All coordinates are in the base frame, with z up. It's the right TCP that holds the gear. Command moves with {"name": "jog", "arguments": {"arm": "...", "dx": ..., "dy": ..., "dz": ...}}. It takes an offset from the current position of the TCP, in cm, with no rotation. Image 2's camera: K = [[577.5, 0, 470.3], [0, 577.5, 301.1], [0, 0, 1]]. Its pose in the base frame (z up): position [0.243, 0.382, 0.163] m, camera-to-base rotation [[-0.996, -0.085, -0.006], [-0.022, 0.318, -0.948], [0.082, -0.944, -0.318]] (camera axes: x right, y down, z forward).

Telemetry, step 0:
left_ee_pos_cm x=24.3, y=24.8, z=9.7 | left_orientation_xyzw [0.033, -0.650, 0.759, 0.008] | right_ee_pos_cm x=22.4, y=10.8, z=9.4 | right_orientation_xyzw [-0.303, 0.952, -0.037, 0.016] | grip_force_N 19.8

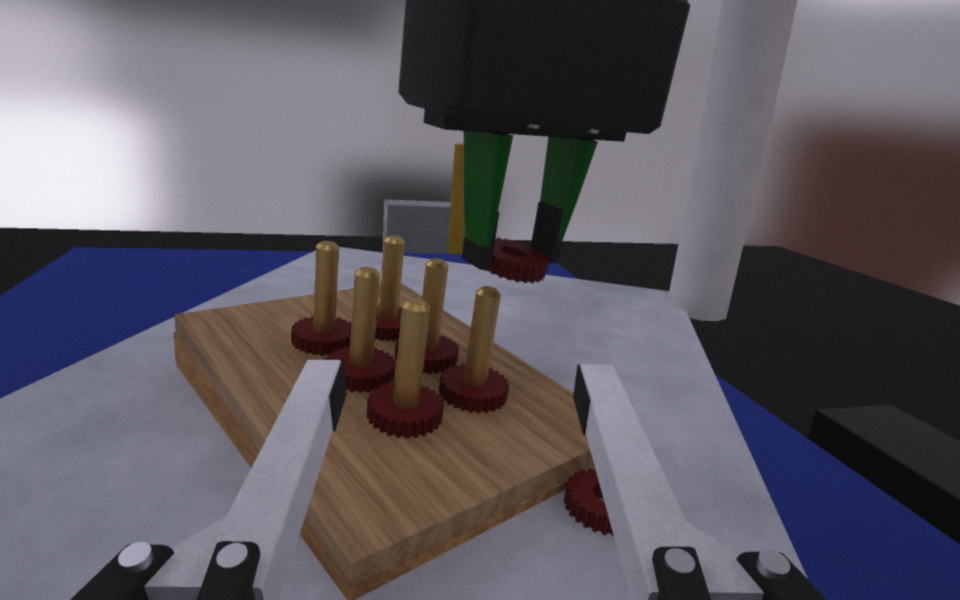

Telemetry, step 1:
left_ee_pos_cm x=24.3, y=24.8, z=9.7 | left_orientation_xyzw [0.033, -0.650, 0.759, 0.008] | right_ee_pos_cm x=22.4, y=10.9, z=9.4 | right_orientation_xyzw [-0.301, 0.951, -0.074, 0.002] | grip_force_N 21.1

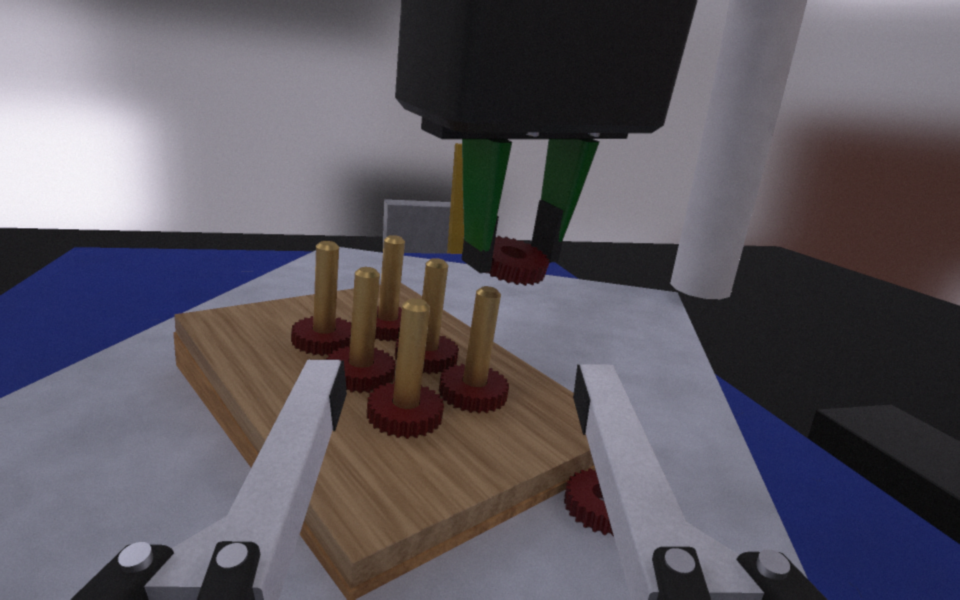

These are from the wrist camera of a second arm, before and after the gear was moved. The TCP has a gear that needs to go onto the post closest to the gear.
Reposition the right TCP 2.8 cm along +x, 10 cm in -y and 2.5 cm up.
{"name": "jog", "arguments": {"arm": "right", "dx": 2.8, "dy": -10.0, "dz": 2.5}}
